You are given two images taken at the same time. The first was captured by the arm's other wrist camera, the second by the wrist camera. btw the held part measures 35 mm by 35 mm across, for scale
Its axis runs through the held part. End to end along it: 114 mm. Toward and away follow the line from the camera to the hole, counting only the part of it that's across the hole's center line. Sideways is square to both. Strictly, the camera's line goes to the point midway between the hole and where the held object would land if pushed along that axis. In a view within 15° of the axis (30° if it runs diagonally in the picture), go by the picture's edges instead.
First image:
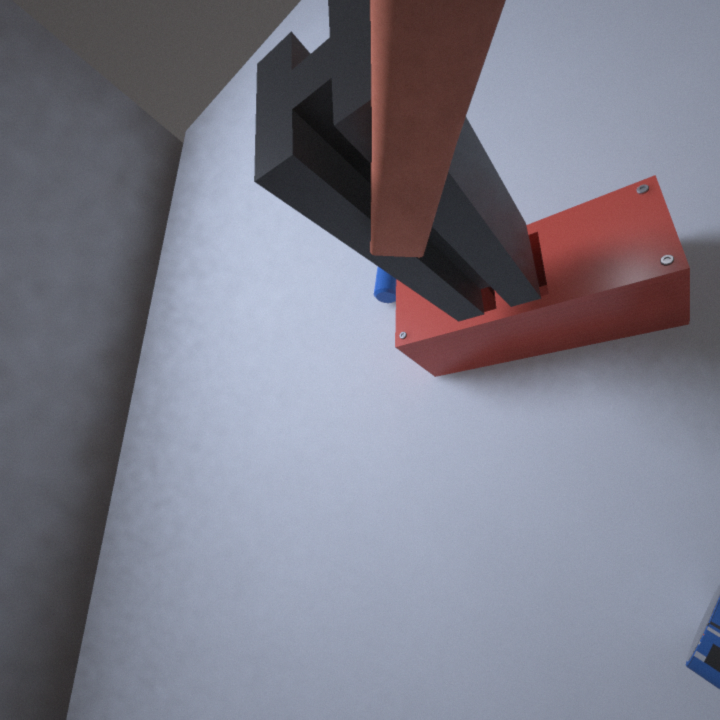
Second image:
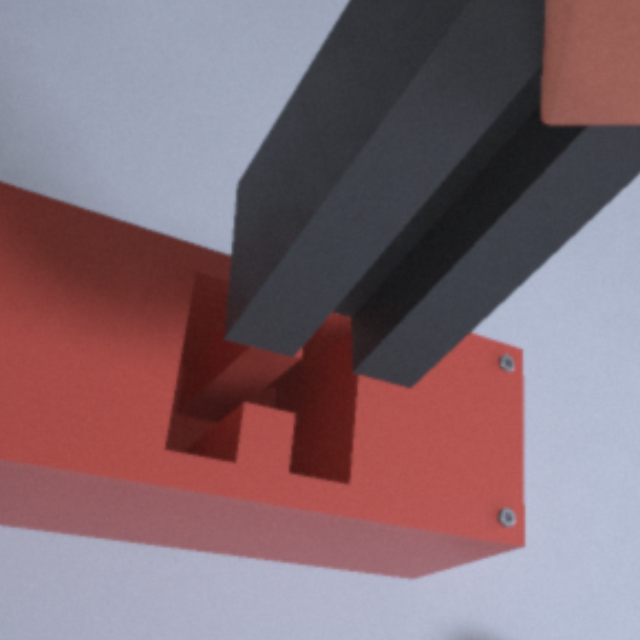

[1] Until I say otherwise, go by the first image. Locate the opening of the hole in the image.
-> (503, 274)
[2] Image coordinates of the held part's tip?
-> (491, 273)
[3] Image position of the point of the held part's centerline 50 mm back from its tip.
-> (442, 219)
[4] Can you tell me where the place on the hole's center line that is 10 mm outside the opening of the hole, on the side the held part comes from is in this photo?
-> (496, 263)
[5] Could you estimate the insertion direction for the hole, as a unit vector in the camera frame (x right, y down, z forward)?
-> [0.59, 0.37, 0.71]
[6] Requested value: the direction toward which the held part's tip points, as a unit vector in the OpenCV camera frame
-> [0.59, 0.20, 0.78]
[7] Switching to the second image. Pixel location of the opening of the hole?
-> (273, 379)
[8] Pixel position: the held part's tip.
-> (323, 286)
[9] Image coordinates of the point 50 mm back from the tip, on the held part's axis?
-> (475, 98)
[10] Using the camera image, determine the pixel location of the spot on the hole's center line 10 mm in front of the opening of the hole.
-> (295, 362)
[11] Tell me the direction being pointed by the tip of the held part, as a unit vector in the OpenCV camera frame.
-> [-0.58, 0.51, 0.64]
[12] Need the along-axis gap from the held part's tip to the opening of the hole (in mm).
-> 19.2 mm
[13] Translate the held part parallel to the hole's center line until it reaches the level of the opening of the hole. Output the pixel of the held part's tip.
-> (281, 324)
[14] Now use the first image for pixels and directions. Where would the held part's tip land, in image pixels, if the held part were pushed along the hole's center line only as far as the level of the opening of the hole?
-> (505, 295)
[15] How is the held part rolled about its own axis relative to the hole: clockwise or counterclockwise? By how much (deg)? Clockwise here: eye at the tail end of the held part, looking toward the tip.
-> 0 degrees
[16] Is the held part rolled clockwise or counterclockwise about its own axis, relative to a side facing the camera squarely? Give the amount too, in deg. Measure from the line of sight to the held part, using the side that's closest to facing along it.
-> clockwise, 27 degrees
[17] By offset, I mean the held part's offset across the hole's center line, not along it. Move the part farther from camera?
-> Yes
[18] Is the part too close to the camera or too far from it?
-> Too close
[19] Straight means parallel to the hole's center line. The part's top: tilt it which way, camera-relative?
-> Away from the camera.
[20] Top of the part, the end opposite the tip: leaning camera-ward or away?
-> Camera-ward
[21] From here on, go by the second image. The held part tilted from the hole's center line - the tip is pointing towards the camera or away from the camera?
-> towards
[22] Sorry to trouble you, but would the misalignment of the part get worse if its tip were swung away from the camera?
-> No
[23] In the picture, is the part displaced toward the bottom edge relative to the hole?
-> No
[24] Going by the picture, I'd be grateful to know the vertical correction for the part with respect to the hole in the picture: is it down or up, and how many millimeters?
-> Down, 7.2 mm
